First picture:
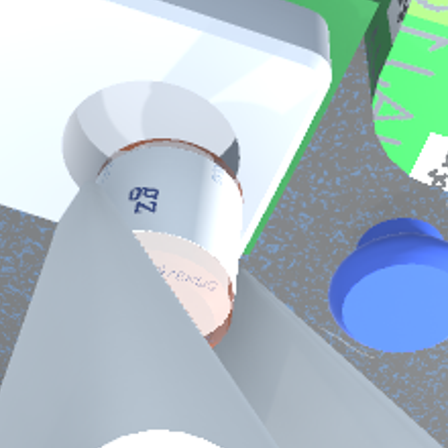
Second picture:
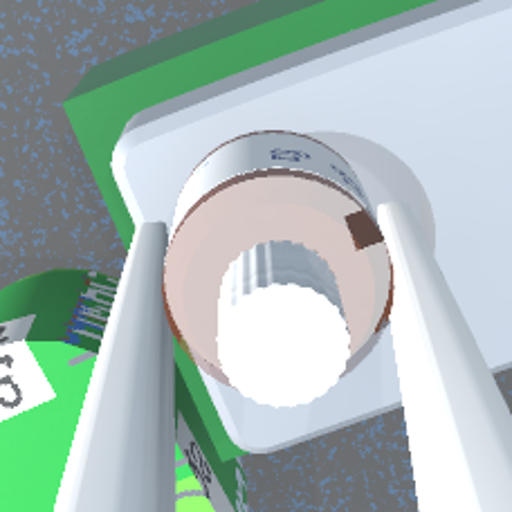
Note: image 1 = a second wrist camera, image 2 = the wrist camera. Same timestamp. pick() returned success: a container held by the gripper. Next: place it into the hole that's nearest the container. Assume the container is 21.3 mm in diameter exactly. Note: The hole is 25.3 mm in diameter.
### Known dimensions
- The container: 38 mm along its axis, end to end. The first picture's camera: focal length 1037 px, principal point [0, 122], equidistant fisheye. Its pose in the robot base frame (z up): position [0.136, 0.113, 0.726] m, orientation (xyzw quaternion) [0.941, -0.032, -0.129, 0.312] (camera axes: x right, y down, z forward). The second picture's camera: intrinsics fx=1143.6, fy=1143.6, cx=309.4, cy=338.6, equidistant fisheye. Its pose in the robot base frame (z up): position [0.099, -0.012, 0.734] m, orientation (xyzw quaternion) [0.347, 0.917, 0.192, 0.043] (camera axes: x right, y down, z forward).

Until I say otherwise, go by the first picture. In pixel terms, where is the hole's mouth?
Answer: [150, 154]

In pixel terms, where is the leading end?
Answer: [170, 188]

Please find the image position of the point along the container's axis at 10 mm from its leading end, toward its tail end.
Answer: [161, 235]

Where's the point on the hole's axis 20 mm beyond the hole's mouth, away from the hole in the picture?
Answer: [132, 253]

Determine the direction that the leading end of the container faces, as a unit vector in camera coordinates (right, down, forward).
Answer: [0.23, -0.61, 0.76]

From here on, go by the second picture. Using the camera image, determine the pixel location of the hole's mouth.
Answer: [323, 241]

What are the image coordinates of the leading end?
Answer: [272, 220]

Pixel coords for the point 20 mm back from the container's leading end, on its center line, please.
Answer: [277, 277]

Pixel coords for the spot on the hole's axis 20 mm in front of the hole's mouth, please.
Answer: [337, 305]

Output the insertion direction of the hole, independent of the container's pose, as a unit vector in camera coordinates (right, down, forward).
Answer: [-0.05, -0.38, 0.92]

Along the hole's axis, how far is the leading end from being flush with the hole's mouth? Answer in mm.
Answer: 0.3 mm

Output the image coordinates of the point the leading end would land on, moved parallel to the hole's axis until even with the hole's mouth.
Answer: [272, 220]

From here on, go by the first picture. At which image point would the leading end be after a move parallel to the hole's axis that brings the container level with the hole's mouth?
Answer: [170, 186]

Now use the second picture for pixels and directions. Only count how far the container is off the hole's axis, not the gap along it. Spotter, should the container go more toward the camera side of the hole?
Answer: No

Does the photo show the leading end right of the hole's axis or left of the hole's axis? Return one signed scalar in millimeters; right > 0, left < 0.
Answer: -5.3

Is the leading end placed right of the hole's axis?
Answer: No

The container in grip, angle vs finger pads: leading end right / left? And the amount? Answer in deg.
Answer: 0°
